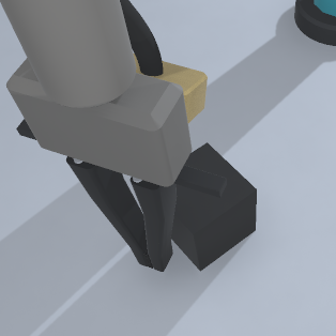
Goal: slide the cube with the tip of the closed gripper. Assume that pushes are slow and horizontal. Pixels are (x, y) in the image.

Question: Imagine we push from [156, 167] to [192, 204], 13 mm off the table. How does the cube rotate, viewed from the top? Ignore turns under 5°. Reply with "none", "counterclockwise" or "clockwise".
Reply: none
